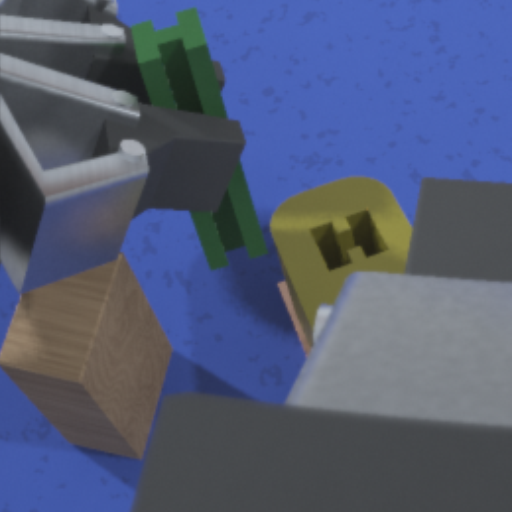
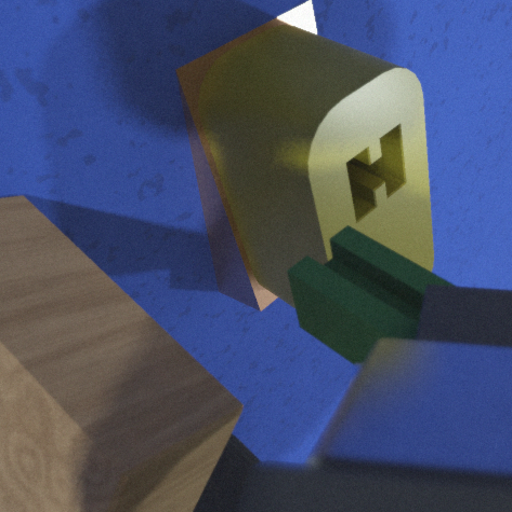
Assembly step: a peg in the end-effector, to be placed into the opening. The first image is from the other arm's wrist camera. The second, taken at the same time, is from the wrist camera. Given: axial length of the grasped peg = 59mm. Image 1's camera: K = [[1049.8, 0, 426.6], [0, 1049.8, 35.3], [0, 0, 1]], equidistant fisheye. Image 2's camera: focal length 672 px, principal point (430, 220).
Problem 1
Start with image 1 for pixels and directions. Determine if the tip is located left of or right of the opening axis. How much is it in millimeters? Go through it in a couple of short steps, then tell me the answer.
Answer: Tip at (233, 241), opening at (348, 238)
Gap along the axis ≈ 11.4 mm
Pushed straight in, it lands at (244, 273)
Its miss has a component of 109.9 px left
Scale that way ≈ 4.18 px/mm
Offset = 109.9 / 4.18 = 26.3 mm
Answer: Left, 26.3 mm
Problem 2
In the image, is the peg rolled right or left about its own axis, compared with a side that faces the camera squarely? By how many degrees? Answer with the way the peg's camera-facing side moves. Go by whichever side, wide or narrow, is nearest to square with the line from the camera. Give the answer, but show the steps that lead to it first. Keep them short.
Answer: Across its tip, its midline runs from (205, 250) to (261, 233)
Square to the camera, that would run from (205, 250) to (261, 232)
So it's rolled about 1° left
Answer: Left, 1°
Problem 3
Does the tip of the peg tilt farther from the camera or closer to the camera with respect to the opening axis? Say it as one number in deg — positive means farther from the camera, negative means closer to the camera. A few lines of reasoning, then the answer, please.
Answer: Tip at (233, 241)
50 mm back along its center line: (179, 72)
If it were straight, that would be at (179, 72)
The difference has a component of 0.0 px farther from the camera
At about 2.93 px/mm, that's 0.0 / 2.93 = 0.0 mm
Its back end leans asin(0.0 / 50) = 0° that way
Answer: 0
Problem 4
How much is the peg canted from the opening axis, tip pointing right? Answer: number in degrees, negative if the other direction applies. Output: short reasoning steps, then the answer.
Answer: Tip at (233, 241)
50 mm back along its center line: (179, 72)
If it were straight, that would be at (179, 72)
The difference has a component of 0.0 px left
At about 4.97 px/mm, that's 0.0 / 4.97 = 0.0 mm
Its back end leans asin(0.0 / 50) = 0° that way
Answer: 0
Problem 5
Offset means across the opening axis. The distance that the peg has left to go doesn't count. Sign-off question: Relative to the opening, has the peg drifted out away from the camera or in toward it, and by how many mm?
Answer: In toward the camera, 2.2 mm
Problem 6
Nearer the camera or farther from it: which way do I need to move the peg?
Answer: Farther from it.
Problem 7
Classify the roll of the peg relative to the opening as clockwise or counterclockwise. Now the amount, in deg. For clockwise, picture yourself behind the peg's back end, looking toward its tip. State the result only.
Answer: Clockwise, 3°
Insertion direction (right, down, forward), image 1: [0.10, 0.80, 0.59]
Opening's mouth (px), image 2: (378, 173)
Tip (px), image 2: (323, 276)
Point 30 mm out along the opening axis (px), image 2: (503, 235)
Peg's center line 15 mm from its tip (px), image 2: (390, 317)
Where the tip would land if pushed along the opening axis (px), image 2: (278, 248)
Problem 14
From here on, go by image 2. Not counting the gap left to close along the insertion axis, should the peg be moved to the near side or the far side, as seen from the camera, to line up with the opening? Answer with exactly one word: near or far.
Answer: far
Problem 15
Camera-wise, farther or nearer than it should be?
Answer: Nearer
